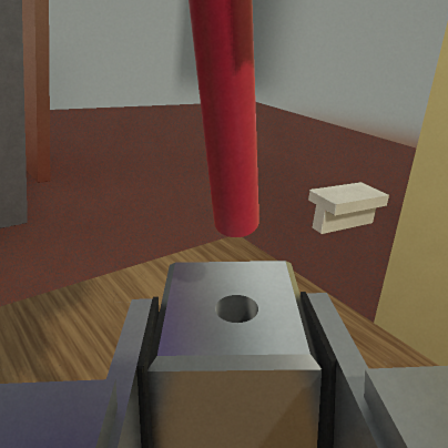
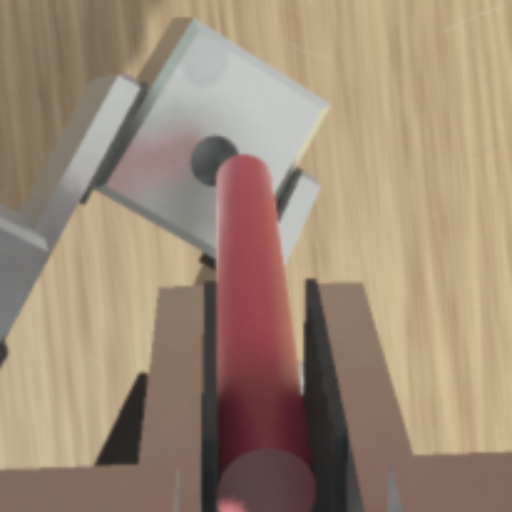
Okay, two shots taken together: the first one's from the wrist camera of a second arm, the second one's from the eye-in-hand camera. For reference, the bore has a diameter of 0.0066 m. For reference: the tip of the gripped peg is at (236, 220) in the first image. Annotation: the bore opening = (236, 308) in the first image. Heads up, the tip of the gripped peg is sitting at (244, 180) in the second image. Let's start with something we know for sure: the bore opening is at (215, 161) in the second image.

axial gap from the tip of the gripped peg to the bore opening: 14.7 mm
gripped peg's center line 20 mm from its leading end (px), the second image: (250, 267)
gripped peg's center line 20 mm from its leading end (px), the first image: (227, 96)
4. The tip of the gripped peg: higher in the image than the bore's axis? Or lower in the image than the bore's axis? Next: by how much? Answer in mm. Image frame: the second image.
0.1 mm lower
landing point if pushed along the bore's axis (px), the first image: (237, 308)
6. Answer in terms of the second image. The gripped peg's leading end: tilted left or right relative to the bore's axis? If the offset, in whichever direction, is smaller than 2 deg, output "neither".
right
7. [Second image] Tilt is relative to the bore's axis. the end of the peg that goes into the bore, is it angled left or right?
right
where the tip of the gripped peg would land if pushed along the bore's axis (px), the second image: (215, 161)
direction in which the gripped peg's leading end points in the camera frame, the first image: [0.07, 0.81, 0.57]
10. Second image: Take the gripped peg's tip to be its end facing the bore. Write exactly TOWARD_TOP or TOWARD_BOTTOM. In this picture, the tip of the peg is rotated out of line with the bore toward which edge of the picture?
TOWARD_TOP
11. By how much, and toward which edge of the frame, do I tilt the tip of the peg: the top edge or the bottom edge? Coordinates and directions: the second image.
14° toward the bottom edge
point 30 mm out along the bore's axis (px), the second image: (282, 205)
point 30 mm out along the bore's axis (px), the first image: (235, 114)
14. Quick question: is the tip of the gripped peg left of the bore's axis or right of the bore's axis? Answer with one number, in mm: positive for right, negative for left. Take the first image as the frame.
0.1
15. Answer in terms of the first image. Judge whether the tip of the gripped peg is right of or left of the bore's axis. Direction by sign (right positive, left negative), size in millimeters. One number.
0.1
